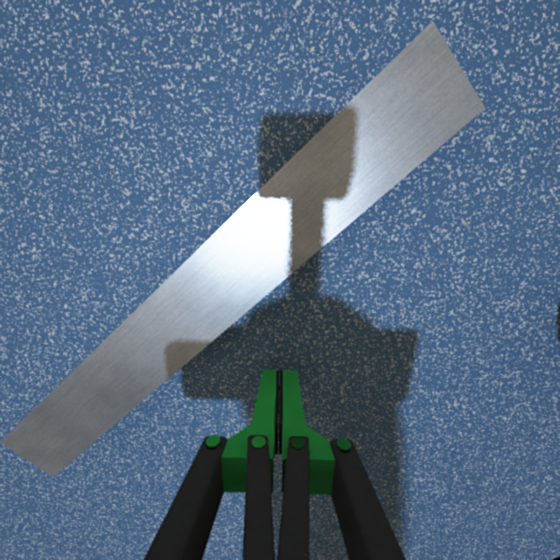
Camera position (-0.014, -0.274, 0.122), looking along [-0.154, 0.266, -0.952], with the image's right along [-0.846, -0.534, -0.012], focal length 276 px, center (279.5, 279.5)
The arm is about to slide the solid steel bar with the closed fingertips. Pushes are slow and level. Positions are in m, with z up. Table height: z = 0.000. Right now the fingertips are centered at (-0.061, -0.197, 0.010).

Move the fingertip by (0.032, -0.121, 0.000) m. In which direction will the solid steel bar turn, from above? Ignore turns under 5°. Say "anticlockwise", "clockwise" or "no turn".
anticlockwise

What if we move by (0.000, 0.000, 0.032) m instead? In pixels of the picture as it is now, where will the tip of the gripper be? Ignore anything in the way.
(278, 439)

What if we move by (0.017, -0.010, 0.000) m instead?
(261, 352)
